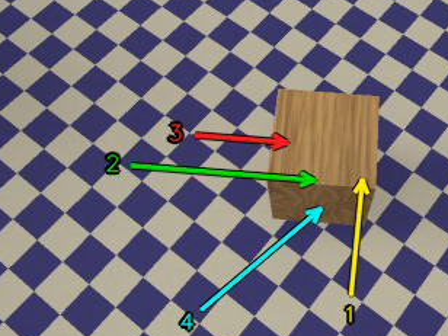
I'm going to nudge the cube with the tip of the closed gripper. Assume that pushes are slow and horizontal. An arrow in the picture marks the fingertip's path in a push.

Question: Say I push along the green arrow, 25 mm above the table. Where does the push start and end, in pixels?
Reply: From (132, 165) to (313, 180)

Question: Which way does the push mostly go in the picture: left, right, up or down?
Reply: right

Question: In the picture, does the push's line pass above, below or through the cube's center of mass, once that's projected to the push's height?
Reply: Below it

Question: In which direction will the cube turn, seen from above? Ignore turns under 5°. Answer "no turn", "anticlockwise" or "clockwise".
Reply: anticlockwise
